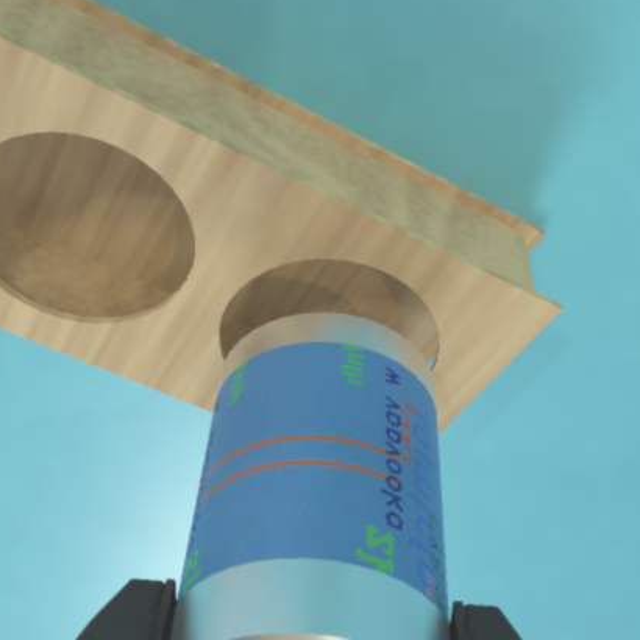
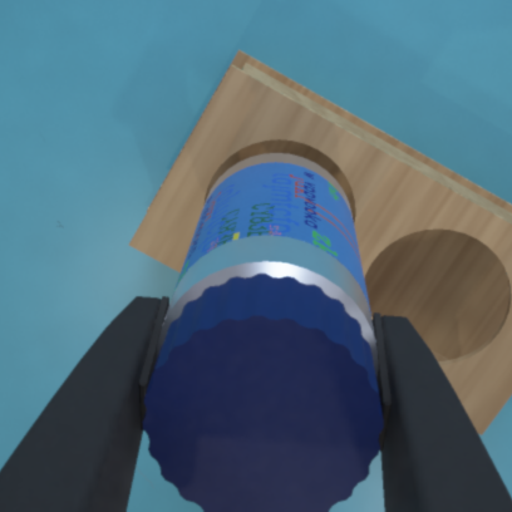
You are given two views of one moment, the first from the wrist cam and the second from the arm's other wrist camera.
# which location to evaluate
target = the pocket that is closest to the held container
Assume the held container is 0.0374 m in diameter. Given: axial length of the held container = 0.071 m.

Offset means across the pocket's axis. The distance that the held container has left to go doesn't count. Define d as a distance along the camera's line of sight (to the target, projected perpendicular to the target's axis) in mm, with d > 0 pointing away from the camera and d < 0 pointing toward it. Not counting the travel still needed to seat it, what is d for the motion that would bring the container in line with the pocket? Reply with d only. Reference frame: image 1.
-1
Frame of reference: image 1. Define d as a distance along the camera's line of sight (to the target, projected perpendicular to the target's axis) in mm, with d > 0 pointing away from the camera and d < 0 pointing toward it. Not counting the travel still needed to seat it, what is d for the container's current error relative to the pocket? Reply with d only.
1
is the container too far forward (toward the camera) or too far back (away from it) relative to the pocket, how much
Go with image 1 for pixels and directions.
too far back, 1 mm
